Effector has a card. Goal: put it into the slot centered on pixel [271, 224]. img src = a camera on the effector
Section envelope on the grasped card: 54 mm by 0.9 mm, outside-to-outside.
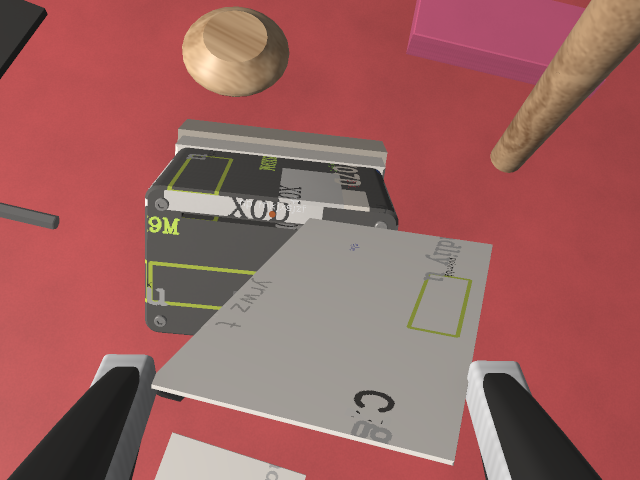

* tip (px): [397, 231]
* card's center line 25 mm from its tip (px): [376, 267]
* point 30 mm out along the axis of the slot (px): [264, 268]
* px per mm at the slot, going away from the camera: 3.0
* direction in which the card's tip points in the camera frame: [0.32, -0.38, 0.87]
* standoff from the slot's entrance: 9.2 mm
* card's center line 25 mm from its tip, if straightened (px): [410, 269]
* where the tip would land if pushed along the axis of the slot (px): [393, 220]

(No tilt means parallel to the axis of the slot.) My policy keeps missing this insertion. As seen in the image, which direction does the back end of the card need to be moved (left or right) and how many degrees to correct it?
Right, 20 degrees

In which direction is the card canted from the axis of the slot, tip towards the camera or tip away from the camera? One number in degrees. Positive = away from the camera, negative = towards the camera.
2

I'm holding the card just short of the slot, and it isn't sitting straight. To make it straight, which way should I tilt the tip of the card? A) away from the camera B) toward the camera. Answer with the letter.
B

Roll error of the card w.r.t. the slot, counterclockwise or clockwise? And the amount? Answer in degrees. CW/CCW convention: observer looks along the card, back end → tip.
6 degrees counterclockwise

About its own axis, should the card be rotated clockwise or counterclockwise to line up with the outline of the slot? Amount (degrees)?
6 degrees clockwise
